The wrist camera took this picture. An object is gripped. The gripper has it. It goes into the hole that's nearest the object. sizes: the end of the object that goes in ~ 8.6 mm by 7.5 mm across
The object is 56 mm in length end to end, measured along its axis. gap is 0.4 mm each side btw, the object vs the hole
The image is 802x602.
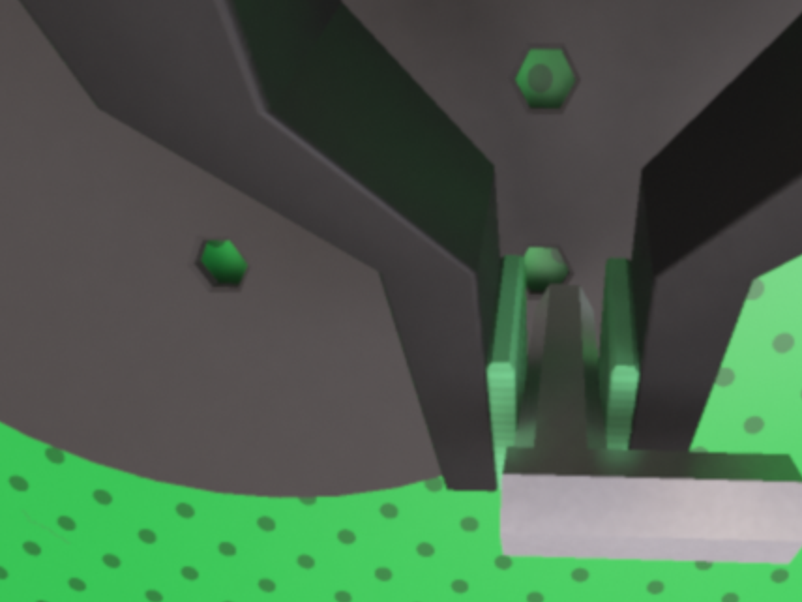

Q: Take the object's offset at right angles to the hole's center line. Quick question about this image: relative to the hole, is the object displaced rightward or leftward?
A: It's displaced rightward.
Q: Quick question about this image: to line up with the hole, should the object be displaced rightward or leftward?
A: It should be displaced leftward.
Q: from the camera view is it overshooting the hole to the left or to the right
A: to the right
